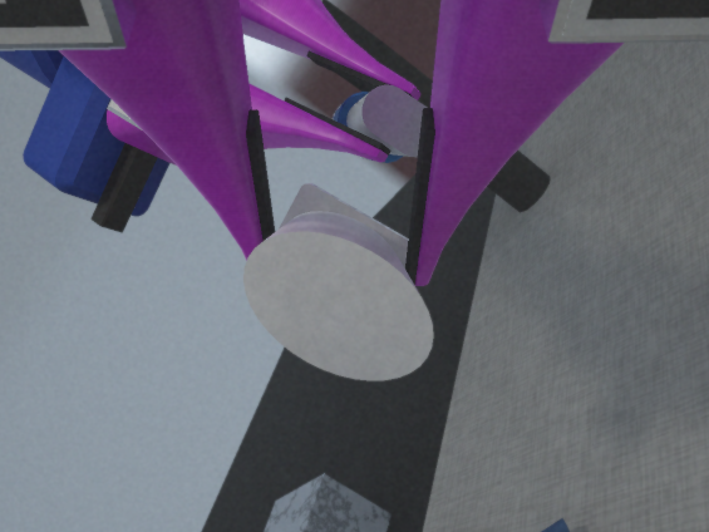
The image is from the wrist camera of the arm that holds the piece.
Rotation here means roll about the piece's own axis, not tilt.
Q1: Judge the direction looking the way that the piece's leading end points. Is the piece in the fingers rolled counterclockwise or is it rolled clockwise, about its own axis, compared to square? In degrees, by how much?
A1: Clockwise, 30°
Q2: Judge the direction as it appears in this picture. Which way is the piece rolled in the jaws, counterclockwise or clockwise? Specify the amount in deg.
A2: Clockwise, 30°
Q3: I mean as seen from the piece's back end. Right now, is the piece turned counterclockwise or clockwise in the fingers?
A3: Clockwise
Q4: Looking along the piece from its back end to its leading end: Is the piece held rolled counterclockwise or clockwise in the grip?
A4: Clockwise
